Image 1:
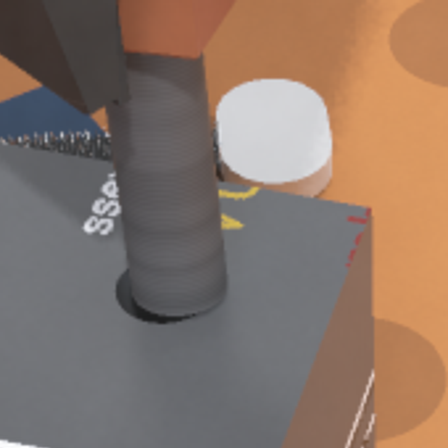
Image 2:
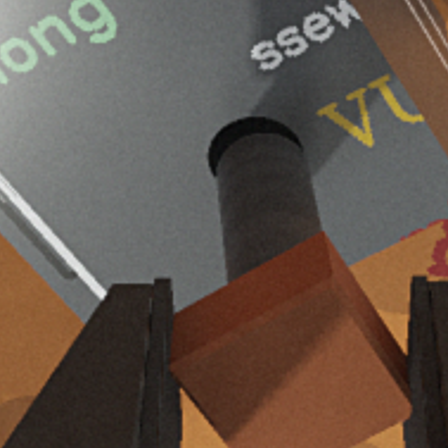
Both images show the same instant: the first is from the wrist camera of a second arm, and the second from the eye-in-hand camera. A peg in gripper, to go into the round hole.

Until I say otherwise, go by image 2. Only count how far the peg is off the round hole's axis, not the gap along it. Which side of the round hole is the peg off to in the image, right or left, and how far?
Right, 1 mm
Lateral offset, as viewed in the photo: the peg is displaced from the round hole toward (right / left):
Right
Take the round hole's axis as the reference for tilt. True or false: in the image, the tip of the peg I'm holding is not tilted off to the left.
False
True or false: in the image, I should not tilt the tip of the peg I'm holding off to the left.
True
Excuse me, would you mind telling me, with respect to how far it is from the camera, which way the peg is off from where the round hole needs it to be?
Too far from the camera
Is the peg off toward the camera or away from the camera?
away from the camera
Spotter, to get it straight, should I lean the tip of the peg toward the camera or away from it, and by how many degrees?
Toward the camera, 7°
